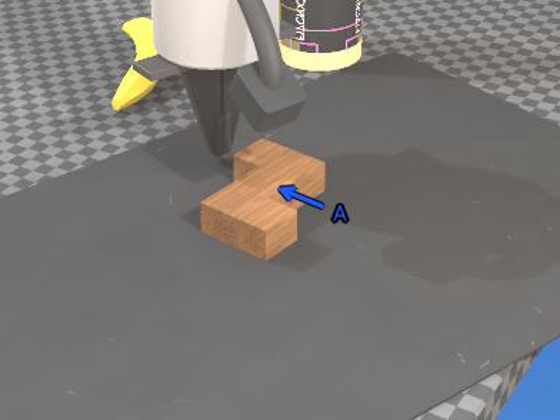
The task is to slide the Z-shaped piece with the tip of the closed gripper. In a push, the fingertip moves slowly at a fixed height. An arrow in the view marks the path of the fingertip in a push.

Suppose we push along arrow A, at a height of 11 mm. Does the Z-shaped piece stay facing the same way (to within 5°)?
No.
